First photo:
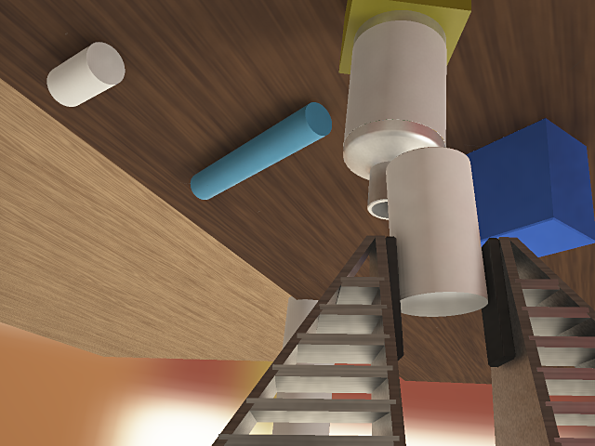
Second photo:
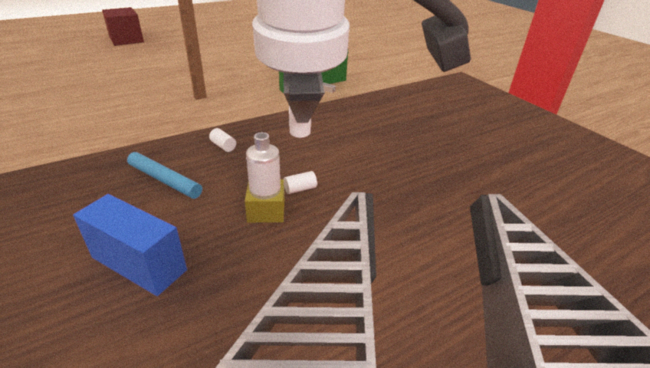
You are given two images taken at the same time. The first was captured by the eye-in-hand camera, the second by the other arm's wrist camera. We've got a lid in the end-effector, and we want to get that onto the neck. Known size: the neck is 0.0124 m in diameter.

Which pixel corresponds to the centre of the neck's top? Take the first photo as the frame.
x=390, y=210
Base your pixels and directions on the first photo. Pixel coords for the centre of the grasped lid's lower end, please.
x=427, y=167
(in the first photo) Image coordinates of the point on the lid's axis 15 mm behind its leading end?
x=433, y=232
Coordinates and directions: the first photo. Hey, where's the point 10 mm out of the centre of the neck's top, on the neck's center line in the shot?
x=388, y=244
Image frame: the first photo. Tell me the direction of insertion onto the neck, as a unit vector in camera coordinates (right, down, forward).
[0.11, -0.90, 0.41]
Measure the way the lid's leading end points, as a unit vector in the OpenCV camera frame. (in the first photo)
[0.01, -0.92, 0.40]
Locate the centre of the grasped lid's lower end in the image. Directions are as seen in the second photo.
x=300, y=131
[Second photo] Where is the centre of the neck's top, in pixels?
x=261, y=135
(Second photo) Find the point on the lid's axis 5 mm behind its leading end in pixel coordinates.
x=300, y=126
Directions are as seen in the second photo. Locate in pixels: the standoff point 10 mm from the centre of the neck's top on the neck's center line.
x=260, y=125
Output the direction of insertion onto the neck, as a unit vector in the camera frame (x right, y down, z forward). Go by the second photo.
[-0.04, 0.80, 0.59]
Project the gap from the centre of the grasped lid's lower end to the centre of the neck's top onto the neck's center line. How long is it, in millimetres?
5.2 mm
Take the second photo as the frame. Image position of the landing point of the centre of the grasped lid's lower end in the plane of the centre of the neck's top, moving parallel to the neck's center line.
x=300, y=137
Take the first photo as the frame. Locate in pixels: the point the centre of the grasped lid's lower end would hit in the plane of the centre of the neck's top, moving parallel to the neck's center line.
x=427, y=146
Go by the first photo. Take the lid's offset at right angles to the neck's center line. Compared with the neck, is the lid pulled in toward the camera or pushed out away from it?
Pulled in
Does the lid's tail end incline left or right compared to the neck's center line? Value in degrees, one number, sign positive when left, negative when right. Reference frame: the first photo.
-6
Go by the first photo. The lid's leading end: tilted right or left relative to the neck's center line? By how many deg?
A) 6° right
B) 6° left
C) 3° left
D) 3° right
B
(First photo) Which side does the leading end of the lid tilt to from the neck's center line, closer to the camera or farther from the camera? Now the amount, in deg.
2° closer
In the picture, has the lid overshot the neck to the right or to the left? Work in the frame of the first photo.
It has overshot to the right.
